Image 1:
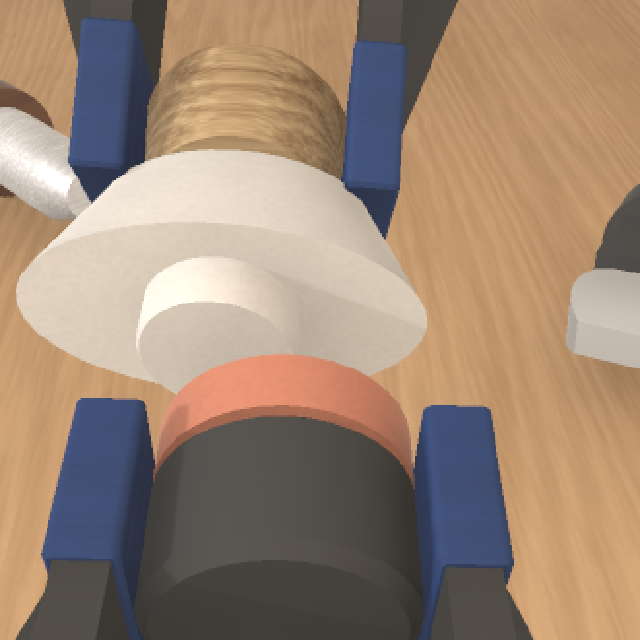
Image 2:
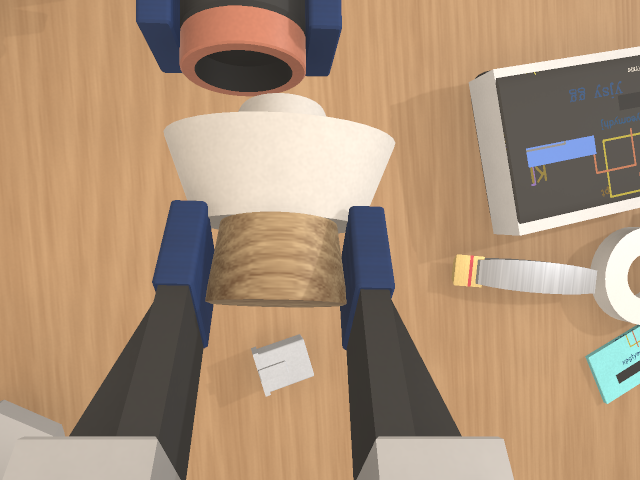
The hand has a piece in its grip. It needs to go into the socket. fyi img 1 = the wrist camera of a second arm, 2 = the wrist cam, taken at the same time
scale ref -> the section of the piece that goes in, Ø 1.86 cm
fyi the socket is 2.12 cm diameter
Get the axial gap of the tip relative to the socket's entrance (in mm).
10.0 mm
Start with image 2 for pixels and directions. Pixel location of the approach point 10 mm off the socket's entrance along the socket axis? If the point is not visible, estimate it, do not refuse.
[244, 117]
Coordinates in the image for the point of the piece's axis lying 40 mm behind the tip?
[276, 302]
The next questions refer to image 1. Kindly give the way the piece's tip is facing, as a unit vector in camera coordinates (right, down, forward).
[-0.04, 0.82, -0.58]
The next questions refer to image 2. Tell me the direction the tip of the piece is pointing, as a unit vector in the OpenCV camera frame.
[0.01, -0.98, 0.18]
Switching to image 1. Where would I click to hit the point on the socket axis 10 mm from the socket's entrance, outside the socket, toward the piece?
[288, 378]
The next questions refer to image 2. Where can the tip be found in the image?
[282, 112]
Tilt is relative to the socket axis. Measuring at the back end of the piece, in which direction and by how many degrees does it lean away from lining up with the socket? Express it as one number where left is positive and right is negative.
+2°
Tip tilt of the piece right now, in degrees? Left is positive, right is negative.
-2°
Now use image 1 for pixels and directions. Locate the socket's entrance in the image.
[286, 442]
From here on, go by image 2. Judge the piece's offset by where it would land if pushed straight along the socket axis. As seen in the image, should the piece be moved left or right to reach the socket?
Left
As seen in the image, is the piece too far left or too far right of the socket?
Too far right
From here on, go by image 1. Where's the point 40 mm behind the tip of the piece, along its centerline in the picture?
[248, 139]
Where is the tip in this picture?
[216, 357]
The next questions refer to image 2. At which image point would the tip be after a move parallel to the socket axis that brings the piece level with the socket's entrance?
[282, 67]
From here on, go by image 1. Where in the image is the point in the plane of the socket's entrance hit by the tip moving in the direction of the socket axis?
[209, 421]
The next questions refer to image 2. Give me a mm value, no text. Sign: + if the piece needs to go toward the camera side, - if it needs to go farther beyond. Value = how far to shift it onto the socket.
-3.3
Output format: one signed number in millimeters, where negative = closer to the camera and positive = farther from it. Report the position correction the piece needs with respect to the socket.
3.3
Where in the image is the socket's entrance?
[244, 73]
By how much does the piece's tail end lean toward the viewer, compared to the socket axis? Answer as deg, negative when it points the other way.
5
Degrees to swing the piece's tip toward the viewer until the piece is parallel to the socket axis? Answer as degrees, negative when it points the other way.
5
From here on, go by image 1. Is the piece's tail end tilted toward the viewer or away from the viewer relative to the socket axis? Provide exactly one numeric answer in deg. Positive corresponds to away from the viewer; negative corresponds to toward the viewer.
-5
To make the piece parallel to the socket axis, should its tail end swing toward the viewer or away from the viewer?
Away
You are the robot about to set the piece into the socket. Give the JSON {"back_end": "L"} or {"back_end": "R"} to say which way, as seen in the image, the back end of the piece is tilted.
{"back_end": "R"}
